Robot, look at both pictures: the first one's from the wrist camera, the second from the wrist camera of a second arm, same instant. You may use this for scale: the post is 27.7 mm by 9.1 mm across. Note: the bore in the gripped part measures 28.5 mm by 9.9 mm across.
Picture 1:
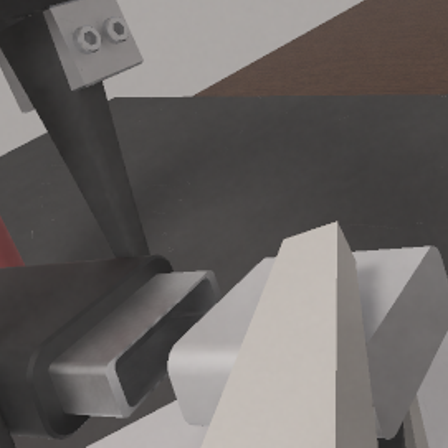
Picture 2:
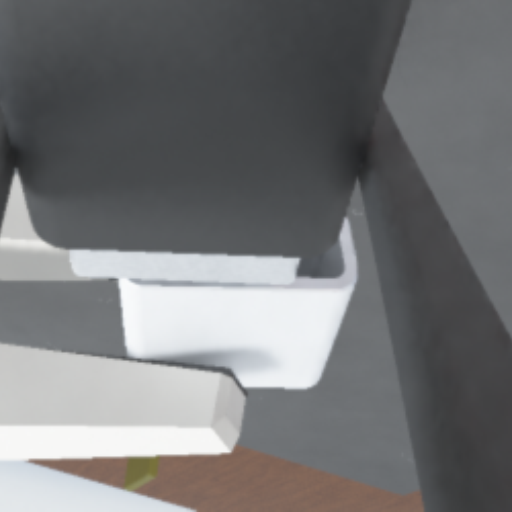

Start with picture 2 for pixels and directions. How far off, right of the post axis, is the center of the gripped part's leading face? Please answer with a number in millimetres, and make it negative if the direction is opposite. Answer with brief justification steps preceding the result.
Leading end at (235, 242), post at (183, 246)
Gap along the axis ≈ 6.1 mm
Pushed straight on, it lands at (238, 218)
Its miss has a component of 53.3 px right
Scale that way ≈ 7.79 px/mm
Offset = 53.3 / 7.79 = 6.8 mm
So: +6.8
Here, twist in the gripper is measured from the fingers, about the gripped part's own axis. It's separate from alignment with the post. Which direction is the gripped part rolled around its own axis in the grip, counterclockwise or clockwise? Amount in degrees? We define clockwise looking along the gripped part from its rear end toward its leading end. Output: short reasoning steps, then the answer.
Across its leading end, its midline runs from (119, 240) to (354, 244)
Square in the fingers, that would run from (123, 217) to (355, 269)
So it's rolled about 13° clockwise
So: Clockwise, 13 degrees
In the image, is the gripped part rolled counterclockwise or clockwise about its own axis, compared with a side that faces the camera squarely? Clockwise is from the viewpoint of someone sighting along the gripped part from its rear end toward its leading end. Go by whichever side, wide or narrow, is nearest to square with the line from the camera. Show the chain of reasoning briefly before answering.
Across its leading end, its midline runs from (119, 240) to (354, 244)
Square to the camera, that would run from (121, 223) to (356, 262)
So it's rolled about 10° clockwise
So: Clockwise
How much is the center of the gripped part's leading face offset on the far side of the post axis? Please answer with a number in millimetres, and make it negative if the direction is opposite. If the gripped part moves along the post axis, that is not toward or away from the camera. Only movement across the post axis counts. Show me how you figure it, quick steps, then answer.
Picture 2: leading end at (235, 242), post at (183, 246)
Picture 1: leading end at (234, 333), post at (172, 337)
Let g be the gap along the axis, d the offset away from picture 2's camera, and s the offset to the right in picture 2
s ≈ 6.8 mm
In picture 2 it looks -0.8 mm out along the axis: 0.48 g - 0.87 d + 0.06 s = -0.8
In picture 1 it looks 10.2 mm out along the axis: 0.73 g + 0.42 d + 0.53 s = 10.2
Solving: g = 6.3 mm, d = 4.8 mm
So: +4.8
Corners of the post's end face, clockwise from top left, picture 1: (103, 367), (212, 267), (227, 312), (124, 422)
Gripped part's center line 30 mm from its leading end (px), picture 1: (391, 331)
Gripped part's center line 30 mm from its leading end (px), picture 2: (224, 334)
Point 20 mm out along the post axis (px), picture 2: (182, 315)
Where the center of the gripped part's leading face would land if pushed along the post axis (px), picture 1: (206, 333)
